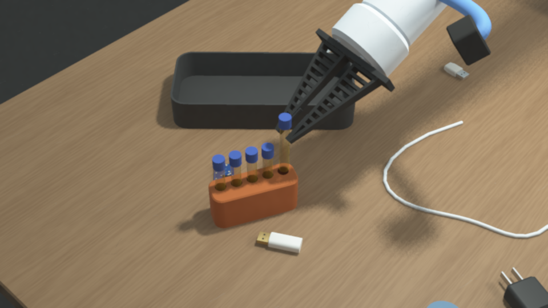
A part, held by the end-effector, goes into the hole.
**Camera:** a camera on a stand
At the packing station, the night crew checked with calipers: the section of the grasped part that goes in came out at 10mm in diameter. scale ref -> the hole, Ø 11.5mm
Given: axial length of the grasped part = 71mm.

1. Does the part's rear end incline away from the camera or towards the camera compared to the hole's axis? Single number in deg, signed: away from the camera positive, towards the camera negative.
0
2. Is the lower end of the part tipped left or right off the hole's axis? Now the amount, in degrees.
0 degrees
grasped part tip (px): (283, 169)
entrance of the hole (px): (283, 170)
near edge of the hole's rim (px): (282, 174)
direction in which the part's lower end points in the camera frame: [-0.01, 0.71, 0.70]
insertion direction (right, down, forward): [-0.01, 0.71, 0.70]
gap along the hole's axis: 0 mm
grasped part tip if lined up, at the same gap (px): (283, 170)
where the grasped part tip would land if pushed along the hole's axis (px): (283, 169)
